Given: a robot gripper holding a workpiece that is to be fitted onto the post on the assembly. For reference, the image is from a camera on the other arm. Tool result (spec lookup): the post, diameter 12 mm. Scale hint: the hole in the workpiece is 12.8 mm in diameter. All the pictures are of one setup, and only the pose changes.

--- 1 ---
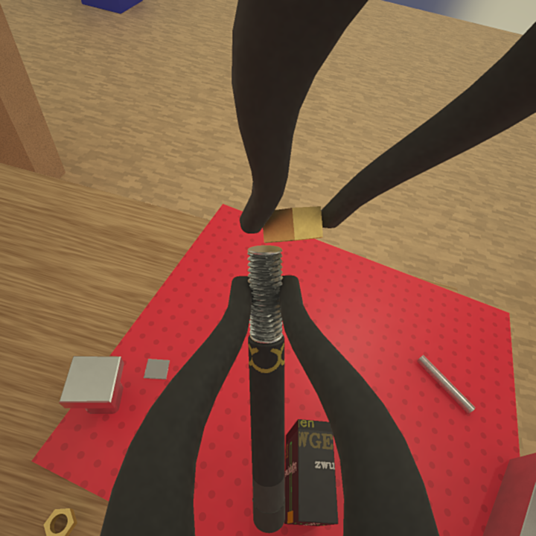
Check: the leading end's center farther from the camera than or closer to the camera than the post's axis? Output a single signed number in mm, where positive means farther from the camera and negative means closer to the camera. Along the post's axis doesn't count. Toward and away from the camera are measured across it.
4.0

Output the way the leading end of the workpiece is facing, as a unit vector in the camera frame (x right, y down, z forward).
[0.09, 0.99, 0.10]

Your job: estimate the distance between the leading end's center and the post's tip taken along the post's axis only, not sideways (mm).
2.0 mm

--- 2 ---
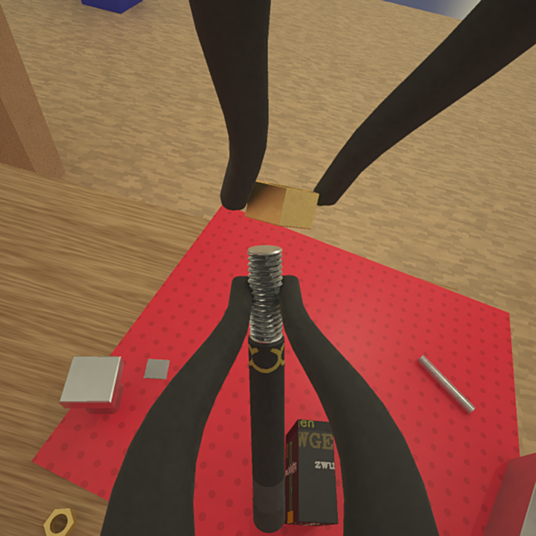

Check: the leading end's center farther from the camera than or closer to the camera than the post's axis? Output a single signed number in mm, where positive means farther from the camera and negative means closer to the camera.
-8.8

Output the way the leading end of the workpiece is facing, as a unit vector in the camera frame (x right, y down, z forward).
[-0.19, 0.95, 0.26]

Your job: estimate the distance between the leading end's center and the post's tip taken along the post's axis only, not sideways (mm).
10.6 mm

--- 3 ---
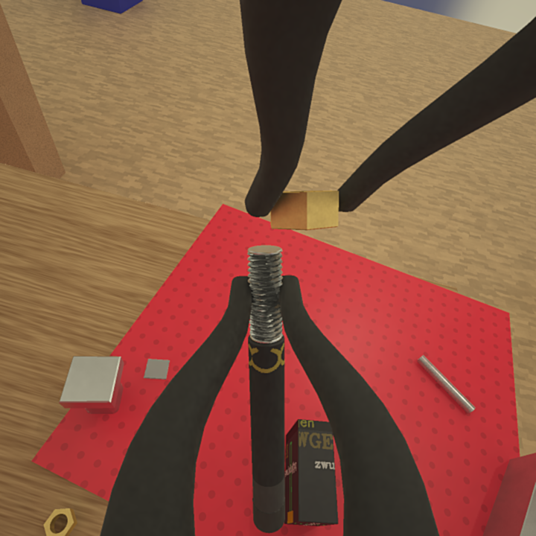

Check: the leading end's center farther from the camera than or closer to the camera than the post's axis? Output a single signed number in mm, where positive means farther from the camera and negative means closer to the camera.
-7.7

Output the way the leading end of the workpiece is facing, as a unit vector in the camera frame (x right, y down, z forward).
[0.03, 0.97, 0.23]

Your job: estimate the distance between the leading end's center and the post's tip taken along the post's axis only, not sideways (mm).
8.7 mm

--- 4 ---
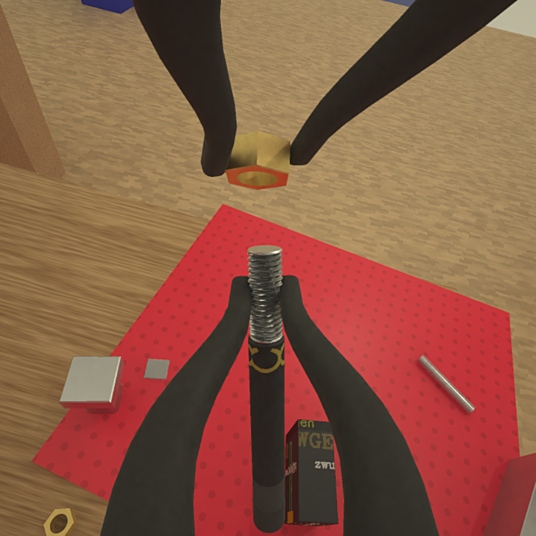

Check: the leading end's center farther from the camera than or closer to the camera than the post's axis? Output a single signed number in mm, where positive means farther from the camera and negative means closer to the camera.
-0.2

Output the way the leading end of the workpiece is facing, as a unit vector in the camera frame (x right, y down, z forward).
[-0.04, 0.99, -0.10]

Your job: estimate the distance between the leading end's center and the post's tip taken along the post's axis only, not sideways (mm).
22.5 mm

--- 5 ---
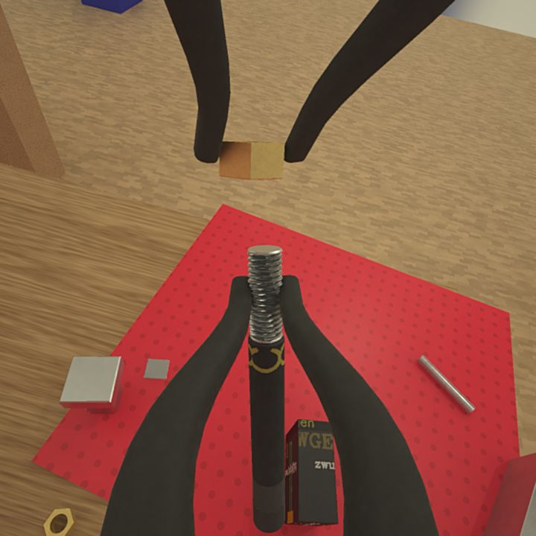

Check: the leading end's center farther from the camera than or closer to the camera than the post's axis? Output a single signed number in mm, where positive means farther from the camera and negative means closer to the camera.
1.6

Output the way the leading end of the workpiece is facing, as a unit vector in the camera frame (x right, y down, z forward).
[-0.04, 0.93, 0.36]

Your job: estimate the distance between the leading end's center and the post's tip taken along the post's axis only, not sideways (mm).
23.5 mm

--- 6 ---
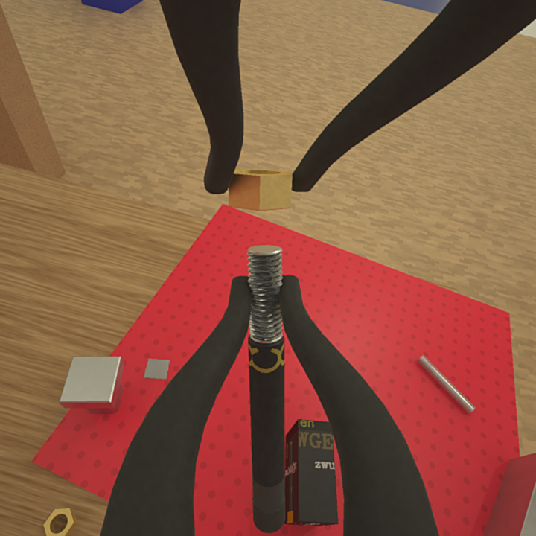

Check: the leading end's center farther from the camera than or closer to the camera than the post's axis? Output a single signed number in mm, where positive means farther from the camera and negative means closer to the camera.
1.6

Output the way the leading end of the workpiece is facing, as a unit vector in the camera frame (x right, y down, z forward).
[-0.03, 0.94, 0.35]

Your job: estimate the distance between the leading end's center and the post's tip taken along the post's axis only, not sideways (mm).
14.4 mm

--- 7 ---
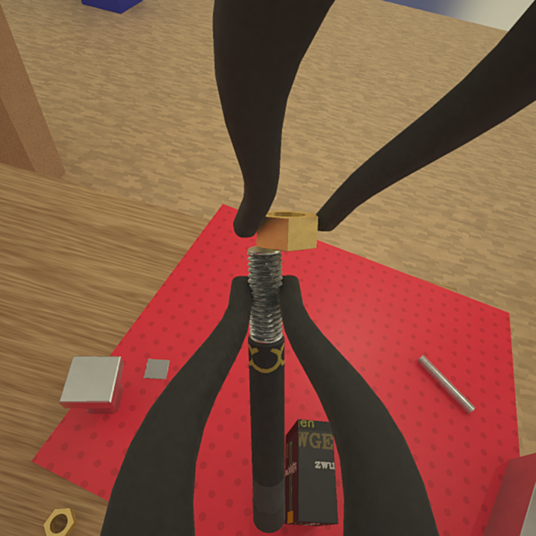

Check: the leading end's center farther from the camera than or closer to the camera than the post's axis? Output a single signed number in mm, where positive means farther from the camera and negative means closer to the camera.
1.9

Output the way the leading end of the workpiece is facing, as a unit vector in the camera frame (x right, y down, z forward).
[-0.02, 0.96, 0.27]

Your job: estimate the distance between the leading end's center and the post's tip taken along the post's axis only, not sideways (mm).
0.9 mm

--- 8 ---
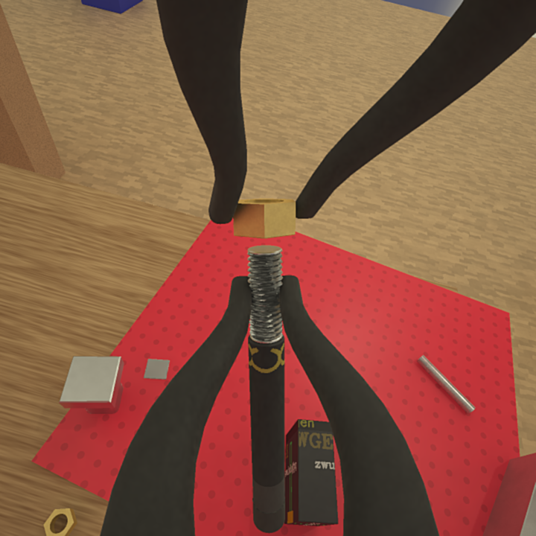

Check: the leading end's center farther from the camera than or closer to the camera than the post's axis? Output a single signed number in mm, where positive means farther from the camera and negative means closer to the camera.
0.0

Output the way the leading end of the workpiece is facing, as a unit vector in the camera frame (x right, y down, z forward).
[0.01, 0.96, 0.27]

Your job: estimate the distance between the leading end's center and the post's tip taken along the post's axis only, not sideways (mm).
5.4 mm
